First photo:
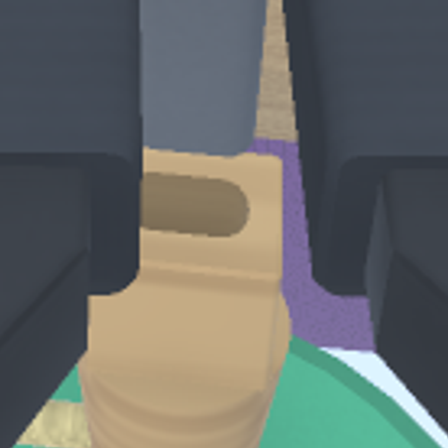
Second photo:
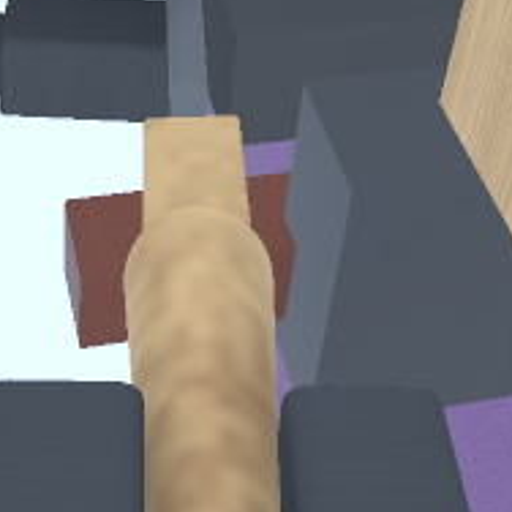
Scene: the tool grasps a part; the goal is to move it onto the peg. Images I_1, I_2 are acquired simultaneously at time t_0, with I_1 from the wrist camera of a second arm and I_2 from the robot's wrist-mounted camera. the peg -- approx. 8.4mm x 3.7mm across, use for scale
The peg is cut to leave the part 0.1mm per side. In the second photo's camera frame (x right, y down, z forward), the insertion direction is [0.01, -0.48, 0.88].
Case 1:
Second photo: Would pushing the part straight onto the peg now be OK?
Yes. It's lined up and straight, so push it straight on.
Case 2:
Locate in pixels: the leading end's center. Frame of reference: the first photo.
[186, 204]
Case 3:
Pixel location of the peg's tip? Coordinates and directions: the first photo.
[190, 125]
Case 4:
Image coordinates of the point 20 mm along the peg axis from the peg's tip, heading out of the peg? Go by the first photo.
[180, 293]
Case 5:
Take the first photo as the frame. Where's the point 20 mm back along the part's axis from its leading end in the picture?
[177, 358]
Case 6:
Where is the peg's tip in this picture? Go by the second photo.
[189, 116]
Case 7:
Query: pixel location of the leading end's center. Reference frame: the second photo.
[192, 174]
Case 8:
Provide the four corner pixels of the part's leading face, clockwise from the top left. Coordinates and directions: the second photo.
[142, 116], [239, 113], [240, 229], [148, 232]
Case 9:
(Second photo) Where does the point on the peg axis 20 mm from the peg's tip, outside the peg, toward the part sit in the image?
[197, 257]
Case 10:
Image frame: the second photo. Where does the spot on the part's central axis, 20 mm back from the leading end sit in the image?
[201, 336]
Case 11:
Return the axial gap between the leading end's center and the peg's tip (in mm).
8.9
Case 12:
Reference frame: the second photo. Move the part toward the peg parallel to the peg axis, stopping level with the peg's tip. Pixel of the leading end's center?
[189, 116]
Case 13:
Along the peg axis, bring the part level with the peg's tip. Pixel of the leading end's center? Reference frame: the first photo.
[190, 125]
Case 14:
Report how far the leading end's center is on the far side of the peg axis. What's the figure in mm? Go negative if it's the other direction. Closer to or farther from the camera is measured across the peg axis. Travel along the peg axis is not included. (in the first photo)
0.0
